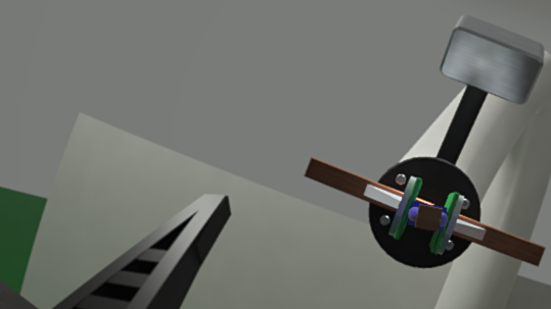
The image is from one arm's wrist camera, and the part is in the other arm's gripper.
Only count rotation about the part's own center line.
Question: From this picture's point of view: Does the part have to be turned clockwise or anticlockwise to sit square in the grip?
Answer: clockwise
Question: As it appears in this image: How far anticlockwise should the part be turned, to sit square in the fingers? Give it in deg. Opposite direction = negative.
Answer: -10
